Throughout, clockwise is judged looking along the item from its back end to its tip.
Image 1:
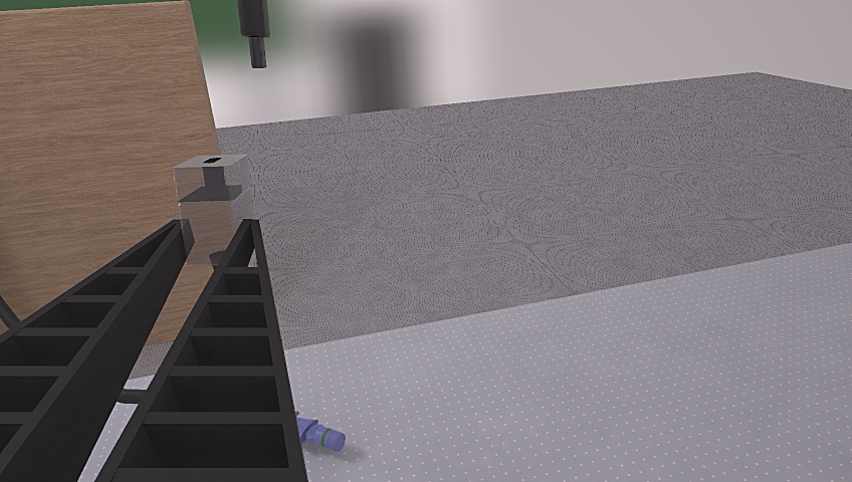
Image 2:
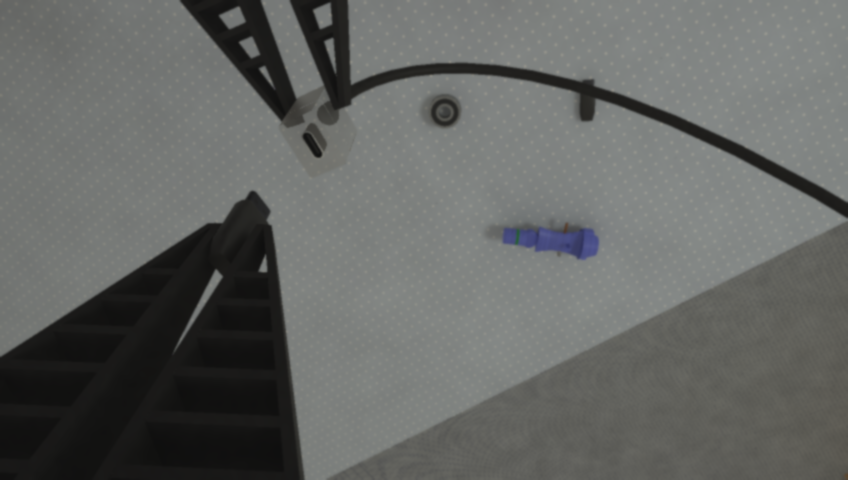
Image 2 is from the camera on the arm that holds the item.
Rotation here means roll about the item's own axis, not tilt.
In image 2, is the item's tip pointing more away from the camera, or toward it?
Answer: away
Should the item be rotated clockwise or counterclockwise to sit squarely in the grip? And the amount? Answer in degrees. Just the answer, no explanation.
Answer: clockwise, 28 deg
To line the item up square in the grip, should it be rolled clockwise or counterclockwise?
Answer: clockwise
